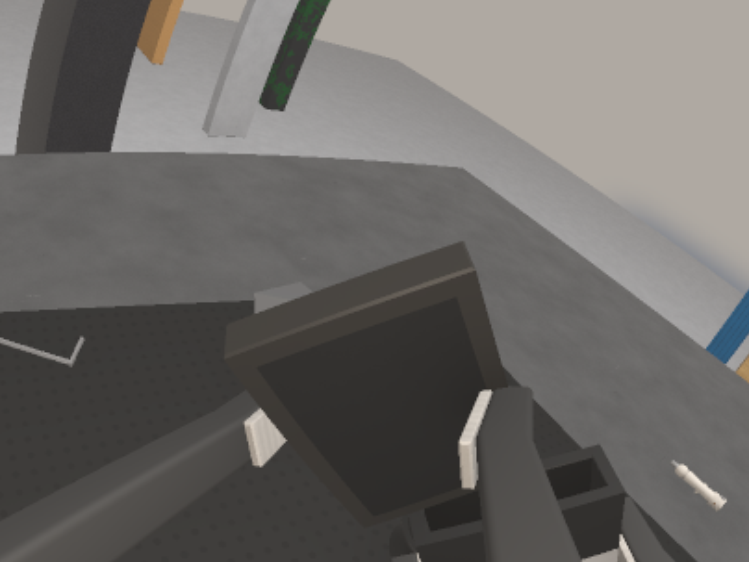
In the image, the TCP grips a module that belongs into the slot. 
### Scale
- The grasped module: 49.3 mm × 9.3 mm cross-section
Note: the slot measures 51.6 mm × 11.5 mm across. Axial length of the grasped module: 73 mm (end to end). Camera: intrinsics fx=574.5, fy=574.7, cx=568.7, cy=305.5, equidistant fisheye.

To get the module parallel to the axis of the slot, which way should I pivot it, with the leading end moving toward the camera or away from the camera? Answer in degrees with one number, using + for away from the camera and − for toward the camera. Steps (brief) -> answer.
Leading end at (443, 487)
50 mm back along its center line: (381, 375)
If it were straight, that would be at (412, 342)
The difference has a component of 24.1 px toward the camera
At about 2.89 px/mm, that's 24.1 / 2.89 = 8.3 mm
Its back end leans asin(8.3 / 50) = 10° that way, so its leading end points away from the camera
So: -10
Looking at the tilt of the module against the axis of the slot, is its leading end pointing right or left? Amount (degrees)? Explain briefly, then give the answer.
Leading end at (443, 487)
50 mm back along its center line: (381, 375)
If it were straight, that would be at (412, 342)
The difference has a component of 32.3 px left
At about 4.62 px/mm, that's 32.3 / 4.62 = 7.0 mm
Its back end leans asin(7.0 / 50) = 8° that way, so its leading end points right
So: 8° right
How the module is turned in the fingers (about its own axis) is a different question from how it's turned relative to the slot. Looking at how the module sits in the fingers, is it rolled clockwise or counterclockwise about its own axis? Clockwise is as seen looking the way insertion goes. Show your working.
Across its leading end, its midline runs from (363, 514) to (525, 458)
Square in the fingers, that would run from (364, 483) to (530, 489)
So it's rolled about 23° counterclockwise
So: counterclockwise
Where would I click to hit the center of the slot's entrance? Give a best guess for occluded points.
(513, 493)
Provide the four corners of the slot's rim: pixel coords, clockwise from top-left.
(420, 499), (592, 456), (606, 485), (427, 531)
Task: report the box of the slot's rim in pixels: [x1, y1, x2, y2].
[420, 456, 606, 531]
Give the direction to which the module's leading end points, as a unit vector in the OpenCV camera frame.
[0.09, 0.70, 0.70]
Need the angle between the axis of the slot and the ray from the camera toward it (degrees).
38
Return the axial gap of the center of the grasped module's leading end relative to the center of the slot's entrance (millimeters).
5.0
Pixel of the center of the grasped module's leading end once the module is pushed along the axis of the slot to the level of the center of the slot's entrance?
(446, 498)
